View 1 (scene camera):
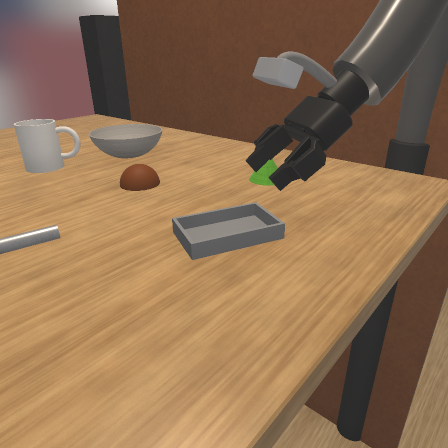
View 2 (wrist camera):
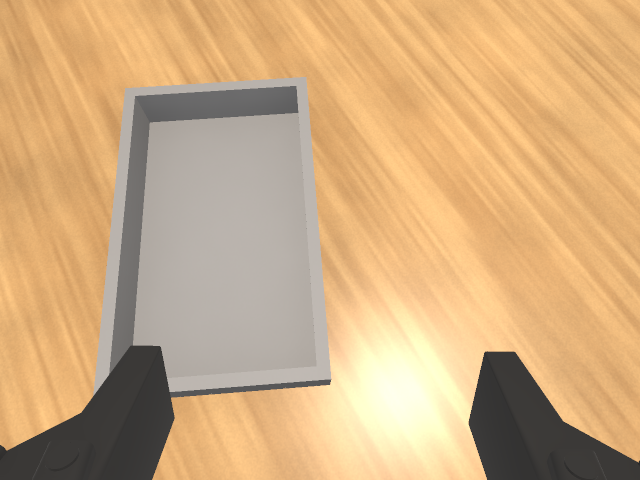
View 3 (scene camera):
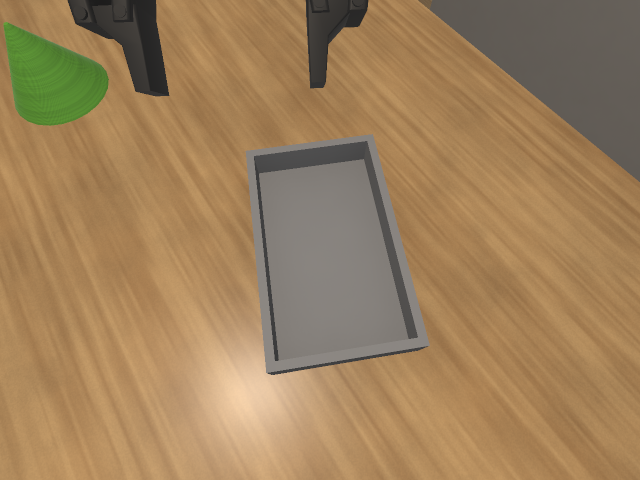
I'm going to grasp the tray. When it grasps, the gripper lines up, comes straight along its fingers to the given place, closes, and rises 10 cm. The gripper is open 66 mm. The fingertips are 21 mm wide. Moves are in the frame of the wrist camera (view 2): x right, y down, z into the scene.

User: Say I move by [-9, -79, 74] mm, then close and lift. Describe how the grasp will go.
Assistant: It's held firmly, and lifts cleanly.
